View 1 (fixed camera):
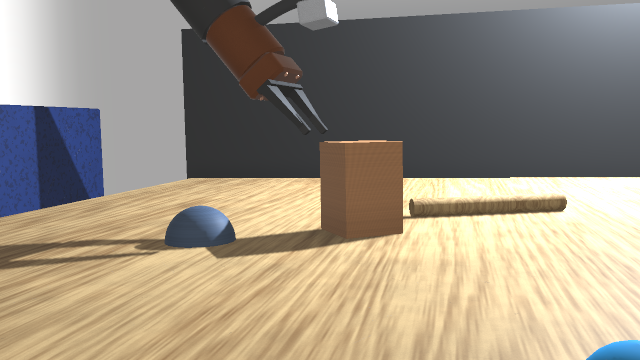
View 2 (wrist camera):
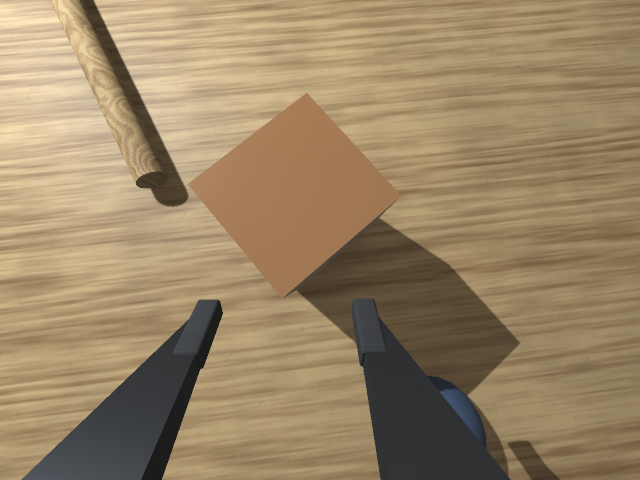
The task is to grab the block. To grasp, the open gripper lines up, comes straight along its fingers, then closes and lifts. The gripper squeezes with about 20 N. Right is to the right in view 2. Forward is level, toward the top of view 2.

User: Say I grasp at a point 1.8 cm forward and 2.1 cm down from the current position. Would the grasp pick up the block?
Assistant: No
